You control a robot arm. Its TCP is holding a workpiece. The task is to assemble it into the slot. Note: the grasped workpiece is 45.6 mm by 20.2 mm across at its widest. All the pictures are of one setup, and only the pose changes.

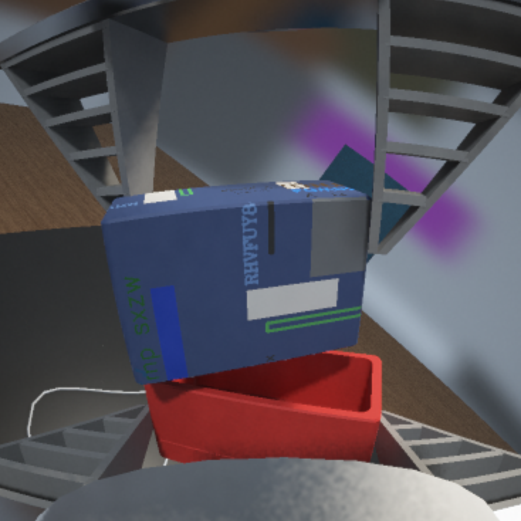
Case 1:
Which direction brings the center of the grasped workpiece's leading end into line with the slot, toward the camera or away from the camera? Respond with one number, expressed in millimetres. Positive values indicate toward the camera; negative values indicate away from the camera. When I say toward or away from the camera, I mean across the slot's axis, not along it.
0.4
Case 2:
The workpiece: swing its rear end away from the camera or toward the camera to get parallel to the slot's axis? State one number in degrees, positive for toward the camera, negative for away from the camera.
-4.7
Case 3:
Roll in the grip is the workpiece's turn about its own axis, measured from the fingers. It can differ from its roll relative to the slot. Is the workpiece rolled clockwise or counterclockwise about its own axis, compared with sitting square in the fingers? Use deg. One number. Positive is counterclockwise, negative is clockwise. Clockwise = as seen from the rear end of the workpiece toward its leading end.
31.6

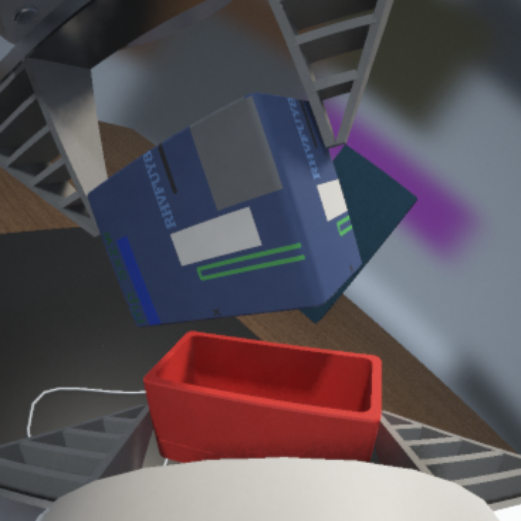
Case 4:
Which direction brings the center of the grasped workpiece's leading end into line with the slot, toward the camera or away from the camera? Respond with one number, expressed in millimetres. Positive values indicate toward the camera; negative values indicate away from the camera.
-2.2
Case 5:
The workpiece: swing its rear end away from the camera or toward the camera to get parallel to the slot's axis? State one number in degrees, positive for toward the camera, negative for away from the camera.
7.3
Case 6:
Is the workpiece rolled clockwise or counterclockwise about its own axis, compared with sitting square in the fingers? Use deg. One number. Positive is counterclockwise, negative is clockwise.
-15.9

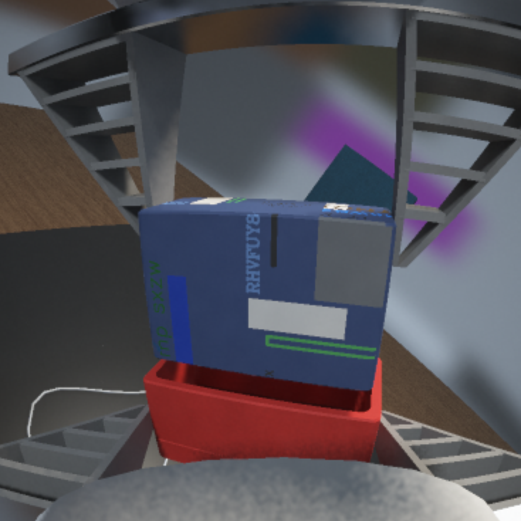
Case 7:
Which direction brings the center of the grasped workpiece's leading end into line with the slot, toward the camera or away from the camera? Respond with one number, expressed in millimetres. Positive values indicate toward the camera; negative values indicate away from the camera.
0.0
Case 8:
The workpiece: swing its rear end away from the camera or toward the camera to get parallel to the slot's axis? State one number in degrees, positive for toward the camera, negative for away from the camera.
0.0
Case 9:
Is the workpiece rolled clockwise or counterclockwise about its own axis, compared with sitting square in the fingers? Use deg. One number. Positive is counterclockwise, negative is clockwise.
0.0

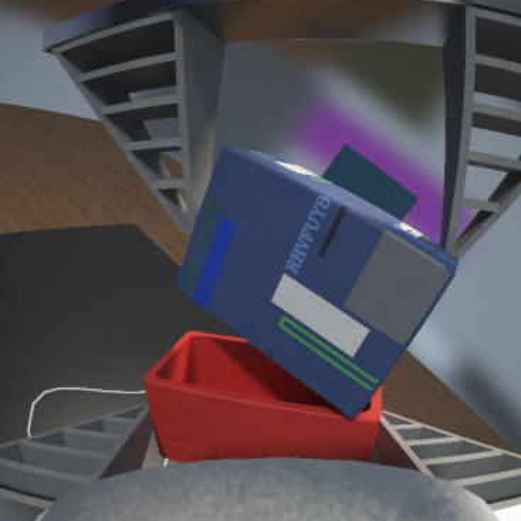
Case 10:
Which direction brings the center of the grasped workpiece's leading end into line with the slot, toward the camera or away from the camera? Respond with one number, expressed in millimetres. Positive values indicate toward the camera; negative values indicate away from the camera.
0.1
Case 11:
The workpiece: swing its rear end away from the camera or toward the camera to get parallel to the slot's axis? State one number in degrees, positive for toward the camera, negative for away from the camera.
-6.4
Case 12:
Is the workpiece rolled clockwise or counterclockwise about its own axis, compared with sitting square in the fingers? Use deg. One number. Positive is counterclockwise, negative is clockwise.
-17.6

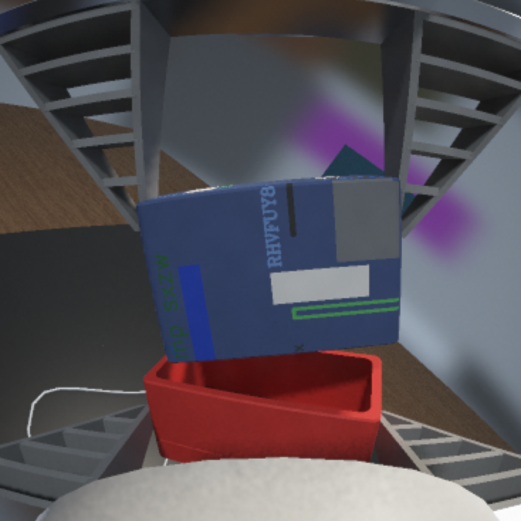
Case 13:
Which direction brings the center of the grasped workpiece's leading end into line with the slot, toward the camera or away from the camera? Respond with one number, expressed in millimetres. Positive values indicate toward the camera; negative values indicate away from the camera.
0.6
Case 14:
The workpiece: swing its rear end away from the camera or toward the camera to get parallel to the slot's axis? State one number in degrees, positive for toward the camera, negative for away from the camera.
1.7
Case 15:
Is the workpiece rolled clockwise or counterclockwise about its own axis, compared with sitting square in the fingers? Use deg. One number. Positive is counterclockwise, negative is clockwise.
-0.1

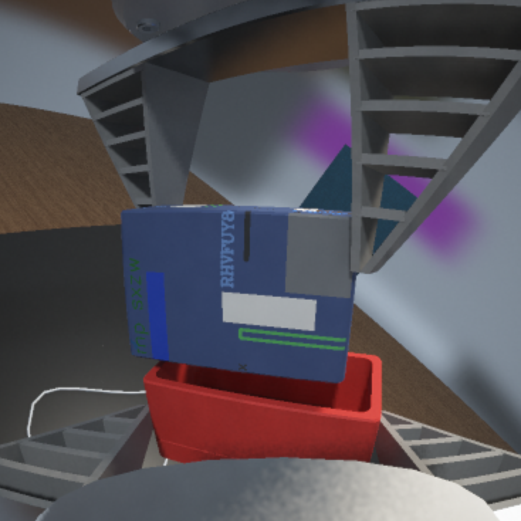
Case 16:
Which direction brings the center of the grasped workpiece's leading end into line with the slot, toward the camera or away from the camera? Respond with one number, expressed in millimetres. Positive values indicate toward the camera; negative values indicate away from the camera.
2.2
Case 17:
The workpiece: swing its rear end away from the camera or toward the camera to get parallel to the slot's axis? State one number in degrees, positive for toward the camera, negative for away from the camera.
5.2
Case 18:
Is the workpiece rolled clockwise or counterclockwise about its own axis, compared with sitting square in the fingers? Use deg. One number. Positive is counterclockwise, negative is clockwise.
24.0

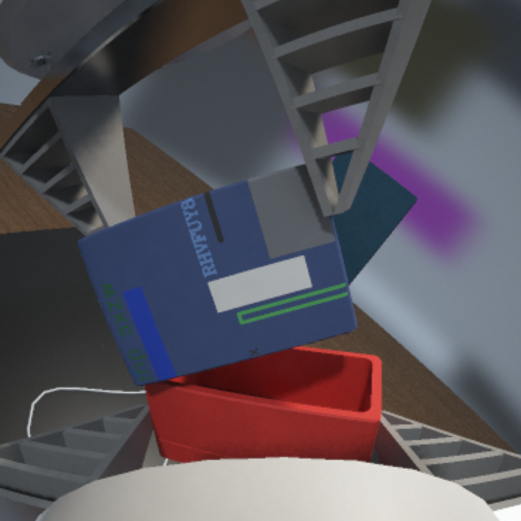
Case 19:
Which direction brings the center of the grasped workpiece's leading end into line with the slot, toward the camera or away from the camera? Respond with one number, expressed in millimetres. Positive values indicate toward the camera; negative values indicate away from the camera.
-0.5
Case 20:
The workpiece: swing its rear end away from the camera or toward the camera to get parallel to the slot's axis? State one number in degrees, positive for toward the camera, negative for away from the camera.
5.8
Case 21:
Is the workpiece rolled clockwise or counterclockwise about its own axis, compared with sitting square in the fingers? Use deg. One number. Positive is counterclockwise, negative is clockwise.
27.4

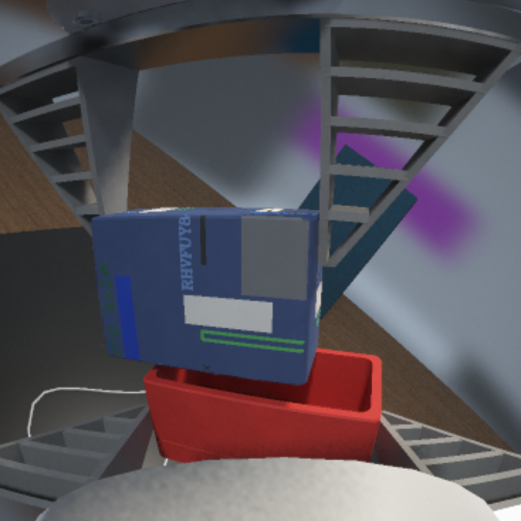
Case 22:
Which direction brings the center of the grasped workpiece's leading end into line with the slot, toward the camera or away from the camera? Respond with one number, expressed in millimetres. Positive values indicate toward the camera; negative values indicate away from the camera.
3.8
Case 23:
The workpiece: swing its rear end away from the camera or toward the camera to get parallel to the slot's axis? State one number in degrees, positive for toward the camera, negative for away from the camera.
4.1
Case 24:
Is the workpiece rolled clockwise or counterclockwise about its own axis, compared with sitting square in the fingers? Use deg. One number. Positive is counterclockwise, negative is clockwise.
0.0
